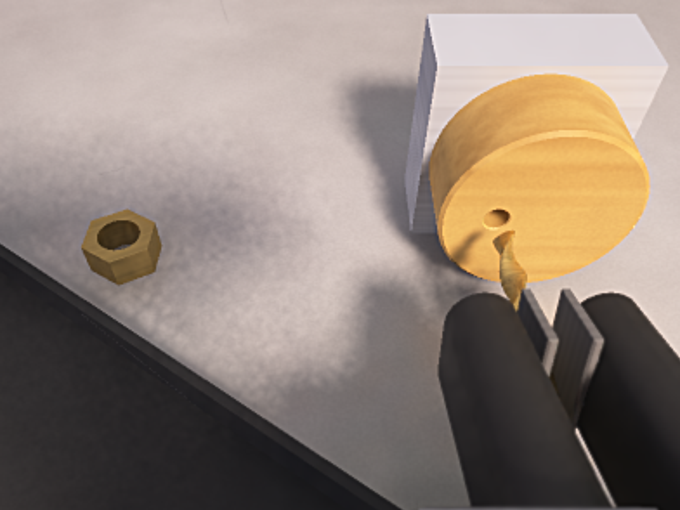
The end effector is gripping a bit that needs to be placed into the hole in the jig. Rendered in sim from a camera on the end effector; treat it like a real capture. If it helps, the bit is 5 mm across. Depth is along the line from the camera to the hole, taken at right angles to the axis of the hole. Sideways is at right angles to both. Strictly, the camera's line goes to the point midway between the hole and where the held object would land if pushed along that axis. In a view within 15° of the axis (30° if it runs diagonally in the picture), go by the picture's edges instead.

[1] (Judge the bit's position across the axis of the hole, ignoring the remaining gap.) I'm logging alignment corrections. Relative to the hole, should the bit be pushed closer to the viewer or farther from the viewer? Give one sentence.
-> It should be pushed farther from the viewer.

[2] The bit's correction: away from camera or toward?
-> Away from the camera.
